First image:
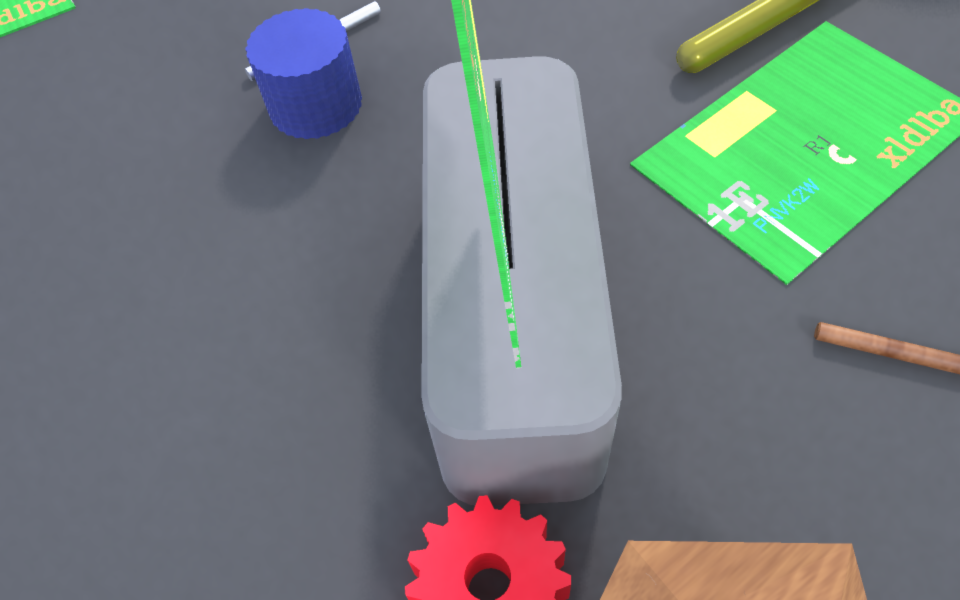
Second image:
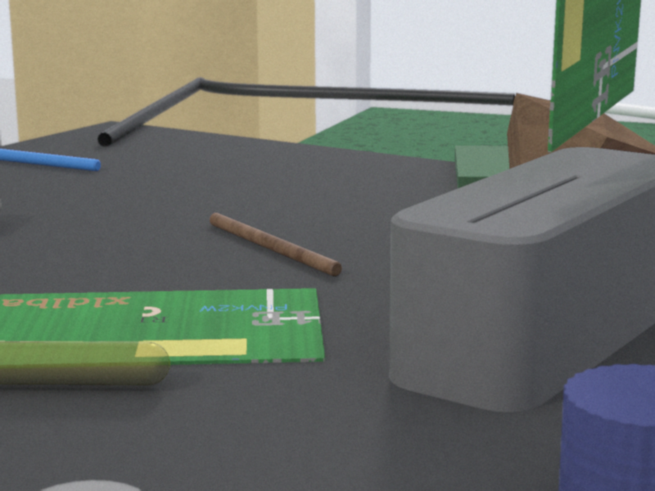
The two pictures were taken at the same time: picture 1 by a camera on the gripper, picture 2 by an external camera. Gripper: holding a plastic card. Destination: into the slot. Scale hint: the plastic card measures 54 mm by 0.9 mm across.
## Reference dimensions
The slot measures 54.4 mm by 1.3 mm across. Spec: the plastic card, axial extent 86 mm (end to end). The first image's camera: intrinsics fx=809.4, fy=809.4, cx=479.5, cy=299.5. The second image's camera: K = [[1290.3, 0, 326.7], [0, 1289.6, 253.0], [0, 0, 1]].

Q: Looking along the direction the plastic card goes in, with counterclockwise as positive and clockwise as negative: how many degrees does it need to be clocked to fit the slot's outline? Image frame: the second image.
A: -3°
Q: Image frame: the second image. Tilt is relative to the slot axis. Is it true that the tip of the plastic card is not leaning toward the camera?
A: Yes
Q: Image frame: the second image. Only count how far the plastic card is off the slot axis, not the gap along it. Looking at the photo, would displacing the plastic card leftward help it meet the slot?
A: Yes
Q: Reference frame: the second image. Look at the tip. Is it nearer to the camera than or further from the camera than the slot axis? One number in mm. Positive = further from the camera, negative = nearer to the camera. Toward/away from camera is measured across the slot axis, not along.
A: 29
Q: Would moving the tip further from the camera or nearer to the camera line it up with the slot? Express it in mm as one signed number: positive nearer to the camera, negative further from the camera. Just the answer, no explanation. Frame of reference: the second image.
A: 29
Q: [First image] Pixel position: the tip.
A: (504, 249)
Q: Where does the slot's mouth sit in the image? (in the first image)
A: (503, 165)
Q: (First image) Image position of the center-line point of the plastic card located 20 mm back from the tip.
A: (490, 167)
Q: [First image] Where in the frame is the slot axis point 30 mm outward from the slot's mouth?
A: (497, 58)
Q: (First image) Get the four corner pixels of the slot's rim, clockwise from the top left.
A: (494, 82), (500, 82), (512, 263), (506, 263)
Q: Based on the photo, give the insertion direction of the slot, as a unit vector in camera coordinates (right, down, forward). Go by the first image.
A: [0.06, 0.54, 0.84]
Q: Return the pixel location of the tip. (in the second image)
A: (593, 120)
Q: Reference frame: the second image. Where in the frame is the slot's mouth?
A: (528, 197)
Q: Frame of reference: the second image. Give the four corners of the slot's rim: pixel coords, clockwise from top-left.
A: (470, 220), (574, 176), (579, 177), (475, 221)
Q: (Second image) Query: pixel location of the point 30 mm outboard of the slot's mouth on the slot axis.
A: (533, 67)
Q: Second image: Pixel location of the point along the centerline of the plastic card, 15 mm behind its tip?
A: (597, 61)
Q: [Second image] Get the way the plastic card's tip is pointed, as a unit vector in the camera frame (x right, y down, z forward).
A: [0.02, 0.91, 0.41]
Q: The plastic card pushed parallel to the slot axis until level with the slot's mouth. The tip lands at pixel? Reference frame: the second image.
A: (590, 172)
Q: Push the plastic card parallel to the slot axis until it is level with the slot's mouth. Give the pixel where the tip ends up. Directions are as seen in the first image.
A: (506, 288)
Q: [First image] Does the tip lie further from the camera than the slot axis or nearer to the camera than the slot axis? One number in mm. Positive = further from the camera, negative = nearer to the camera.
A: -32
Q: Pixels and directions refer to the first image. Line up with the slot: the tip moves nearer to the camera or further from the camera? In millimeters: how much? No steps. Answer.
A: 32 mm further
